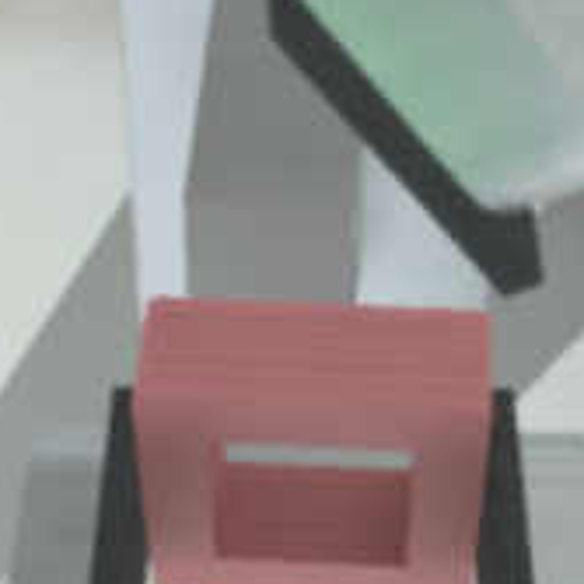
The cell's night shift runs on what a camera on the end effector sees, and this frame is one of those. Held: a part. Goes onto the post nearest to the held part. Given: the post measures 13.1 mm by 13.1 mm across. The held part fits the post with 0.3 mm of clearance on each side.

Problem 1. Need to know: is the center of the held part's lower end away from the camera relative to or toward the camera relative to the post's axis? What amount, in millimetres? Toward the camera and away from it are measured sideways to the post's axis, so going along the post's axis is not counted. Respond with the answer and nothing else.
Toward, 3.6 mm

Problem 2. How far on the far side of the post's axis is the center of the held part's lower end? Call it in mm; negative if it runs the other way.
-3.6

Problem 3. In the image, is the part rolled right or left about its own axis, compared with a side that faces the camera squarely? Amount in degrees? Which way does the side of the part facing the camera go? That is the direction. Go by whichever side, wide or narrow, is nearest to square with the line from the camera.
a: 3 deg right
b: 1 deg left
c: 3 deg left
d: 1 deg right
c

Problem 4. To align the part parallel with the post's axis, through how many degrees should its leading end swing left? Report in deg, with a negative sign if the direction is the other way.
0

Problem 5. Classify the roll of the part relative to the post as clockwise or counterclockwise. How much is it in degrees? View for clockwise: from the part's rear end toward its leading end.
Counterclockwise, 1 deg

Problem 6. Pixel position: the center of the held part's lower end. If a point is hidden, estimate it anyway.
(318, 407)

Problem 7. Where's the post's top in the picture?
(268, 265)

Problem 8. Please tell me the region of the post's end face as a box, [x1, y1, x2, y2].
[182, 199, 355, 327]

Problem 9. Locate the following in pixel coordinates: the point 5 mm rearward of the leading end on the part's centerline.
(314, 463)

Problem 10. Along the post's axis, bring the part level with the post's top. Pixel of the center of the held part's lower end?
(332, 238)
